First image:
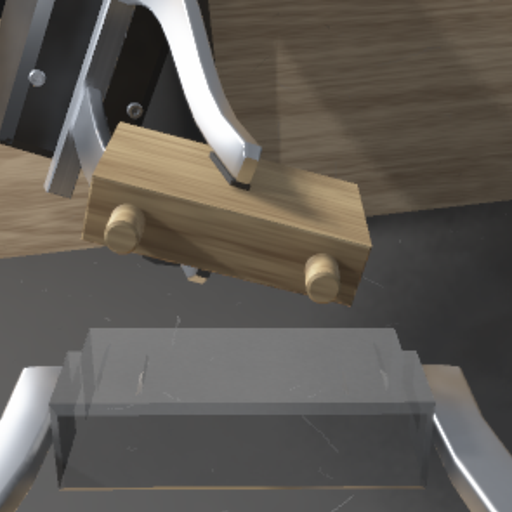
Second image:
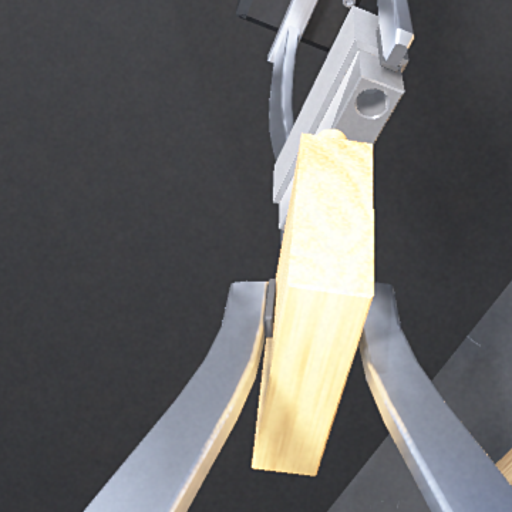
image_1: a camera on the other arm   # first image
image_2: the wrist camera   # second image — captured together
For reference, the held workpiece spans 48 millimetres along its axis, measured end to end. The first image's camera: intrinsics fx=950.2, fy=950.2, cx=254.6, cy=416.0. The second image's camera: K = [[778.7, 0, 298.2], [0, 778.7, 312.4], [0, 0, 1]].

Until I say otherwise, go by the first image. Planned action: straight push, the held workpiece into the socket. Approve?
Not yet. Tilt the held workpiece's rear end 3° farther from the camera, pivoting on its leading end. Twist it 14° clockwise, as seen from its rear end. Shift the held workpiece 3.5 mm right and 7.1 mm farther from the camera. Then guide it straight in.
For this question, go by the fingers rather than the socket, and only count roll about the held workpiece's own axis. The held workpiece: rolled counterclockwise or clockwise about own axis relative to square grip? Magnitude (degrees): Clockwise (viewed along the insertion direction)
Clockwise, 9°
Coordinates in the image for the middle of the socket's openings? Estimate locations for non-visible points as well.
(242, 357)
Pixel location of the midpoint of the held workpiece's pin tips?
(223, 264)
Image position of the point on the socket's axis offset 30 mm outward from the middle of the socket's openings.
(242, 289)
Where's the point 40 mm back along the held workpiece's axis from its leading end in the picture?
(232, 192)
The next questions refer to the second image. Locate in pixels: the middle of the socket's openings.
(336, 166)
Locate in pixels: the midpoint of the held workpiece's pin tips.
(315, 212)
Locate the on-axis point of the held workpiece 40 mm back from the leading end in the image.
(306, 358)
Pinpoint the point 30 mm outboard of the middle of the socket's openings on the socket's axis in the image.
(340, 251)
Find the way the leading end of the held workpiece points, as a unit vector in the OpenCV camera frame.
[0.06, -0.74, 0.67]
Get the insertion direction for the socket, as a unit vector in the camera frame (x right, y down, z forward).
[0.01, -0.74, 0.67]
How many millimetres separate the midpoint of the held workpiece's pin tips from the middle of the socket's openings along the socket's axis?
24.0 mm
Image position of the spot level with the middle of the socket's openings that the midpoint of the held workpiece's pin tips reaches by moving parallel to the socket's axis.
(314, 146)
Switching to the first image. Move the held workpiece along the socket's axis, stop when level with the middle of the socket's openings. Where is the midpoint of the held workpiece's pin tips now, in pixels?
(221, 316)
